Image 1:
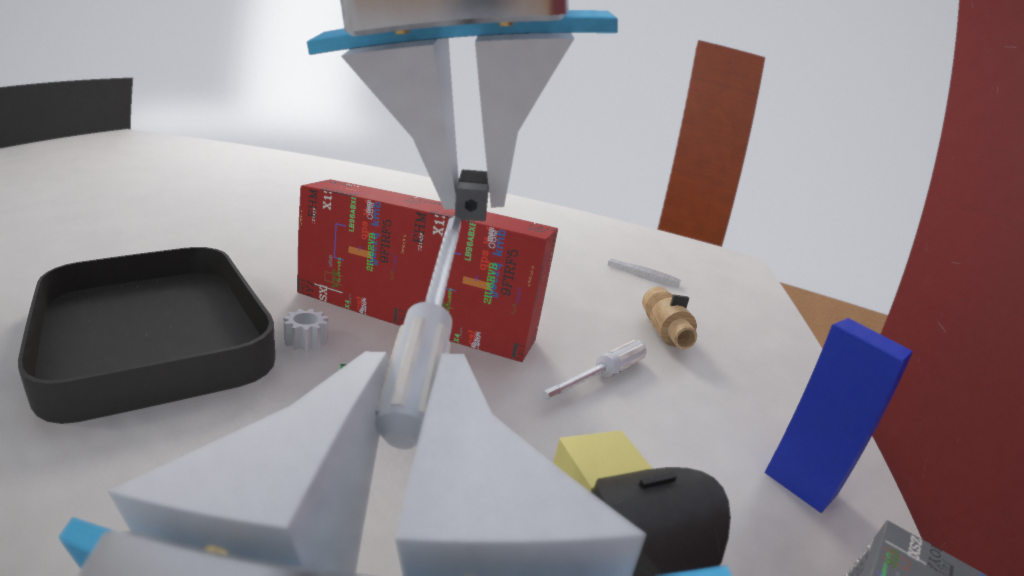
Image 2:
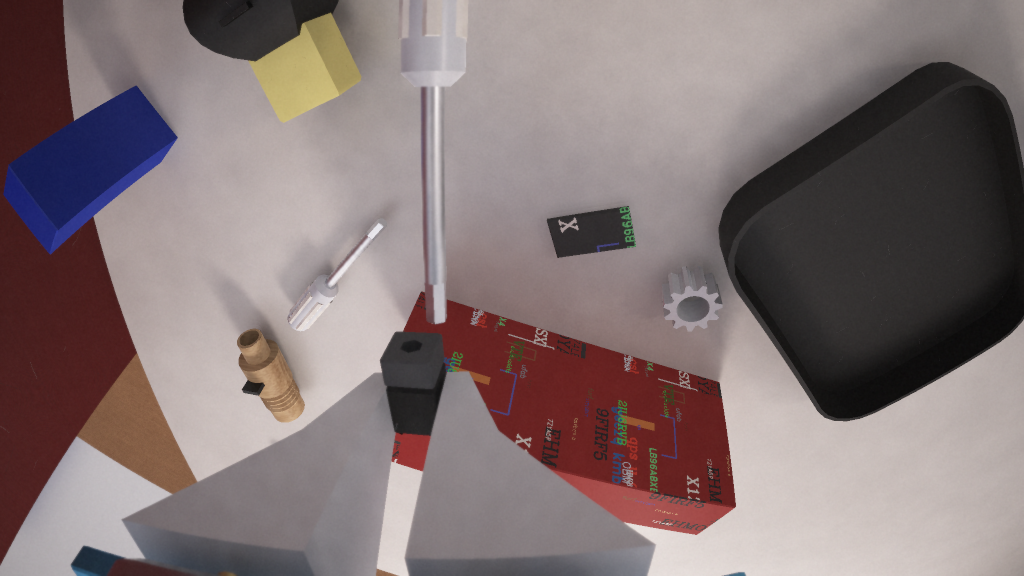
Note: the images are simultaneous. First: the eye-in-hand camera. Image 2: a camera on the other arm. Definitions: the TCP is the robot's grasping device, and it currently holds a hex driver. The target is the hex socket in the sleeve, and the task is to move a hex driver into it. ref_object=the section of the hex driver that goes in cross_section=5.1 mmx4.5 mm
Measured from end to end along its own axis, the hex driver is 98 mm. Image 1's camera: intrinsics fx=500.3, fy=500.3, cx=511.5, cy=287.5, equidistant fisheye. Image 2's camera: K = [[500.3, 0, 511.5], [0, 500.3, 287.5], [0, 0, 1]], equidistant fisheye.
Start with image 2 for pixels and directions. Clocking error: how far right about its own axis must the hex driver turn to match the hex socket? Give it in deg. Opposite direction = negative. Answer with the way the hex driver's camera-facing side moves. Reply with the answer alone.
-3
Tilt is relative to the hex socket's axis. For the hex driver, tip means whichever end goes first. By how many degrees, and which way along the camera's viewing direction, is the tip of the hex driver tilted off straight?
4° toward the camera
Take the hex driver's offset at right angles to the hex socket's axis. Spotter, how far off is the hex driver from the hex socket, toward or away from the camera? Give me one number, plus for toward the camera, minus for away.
-3.3 mm
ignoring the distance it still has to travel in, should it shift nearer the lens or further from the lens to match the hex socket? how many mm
nearer the lens, 3.3 mm
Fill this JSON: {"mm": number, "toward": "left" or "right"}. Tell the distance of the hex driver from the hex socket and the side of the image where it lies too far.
{"mm": 6.7, "toward": "right"}
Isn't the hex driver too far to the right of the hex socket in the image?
Yes
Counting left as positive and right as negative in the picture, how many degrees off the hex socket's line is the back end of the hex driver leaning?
-4°
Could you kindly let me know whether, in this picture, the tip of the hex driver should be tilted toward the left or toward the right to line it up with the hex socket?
The tip should be tilted toward the right.
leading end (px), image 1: [455, 221]
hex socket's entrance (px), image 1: [471, 205]
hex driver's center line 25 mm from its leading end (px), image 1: [445, 259]
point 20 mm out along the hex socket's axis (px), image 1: [466, 228]
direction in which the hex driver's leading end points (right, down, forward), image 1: [0.04, -0.61, 0.79]
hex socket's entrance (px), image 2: [411, 346]
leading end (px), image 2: [436, 320]
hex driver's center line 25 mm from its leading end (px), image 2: [433, 216]
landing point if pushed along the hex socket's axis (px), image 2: [438, 335]
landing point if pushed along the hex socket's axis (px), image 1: [456, 216]
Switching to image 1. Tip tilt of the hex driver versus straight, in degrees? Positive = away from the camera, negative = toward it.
-6°
